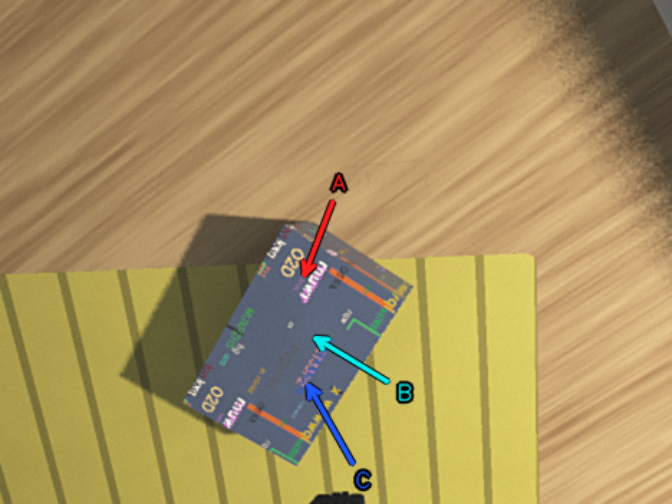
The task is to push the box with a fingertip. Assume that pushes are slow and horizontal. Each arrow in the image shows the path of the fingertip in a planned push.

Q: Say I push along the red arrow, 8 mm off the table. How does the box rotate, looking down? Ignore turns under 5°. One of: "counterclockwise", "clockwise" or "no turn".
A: counterclockwise
